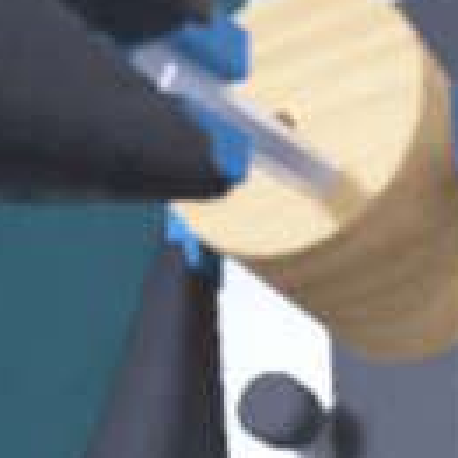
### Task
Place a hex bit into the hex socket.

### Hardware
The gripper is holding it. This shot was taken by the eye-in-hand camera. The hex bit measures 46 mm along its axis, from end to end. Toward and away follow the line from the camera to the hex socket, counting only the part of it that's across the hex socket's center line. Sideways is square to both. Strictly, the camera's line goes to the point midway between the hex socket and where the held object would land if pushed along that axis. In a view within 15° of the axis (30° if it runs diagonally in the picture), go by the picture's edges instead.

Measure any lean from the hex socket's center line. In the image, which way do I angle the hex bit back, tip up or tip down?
Tip down

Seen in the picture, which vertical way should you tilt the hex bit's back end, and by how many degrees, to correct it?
Up, 6°

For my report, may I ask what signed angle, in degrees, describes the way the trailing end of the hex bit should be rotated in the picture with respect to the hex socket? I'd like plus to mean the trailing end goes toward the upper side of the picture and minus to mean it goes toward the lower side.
+6°

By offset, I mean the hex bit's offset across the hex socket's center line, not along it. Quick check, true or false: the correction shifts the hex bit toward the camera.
False

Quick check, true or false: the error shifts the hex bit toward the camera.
True

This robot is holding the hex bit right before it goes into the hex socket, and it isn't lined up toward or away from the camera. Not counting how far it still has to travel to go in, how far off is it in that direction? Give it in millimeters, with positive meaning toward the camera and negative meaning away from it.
+13 mm

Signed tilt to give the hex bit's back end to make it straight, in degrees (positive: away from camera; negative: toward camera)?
+9°

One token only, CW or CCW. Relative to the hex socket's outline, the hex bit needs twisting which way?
CCW

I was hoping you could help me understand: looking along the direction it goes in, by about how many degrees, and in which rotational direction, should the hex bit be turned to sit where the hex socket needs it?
12° counterclockwise

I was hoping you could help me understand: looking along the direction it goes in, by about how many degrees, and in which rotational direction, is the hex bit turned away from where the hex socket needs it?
12° clockwise
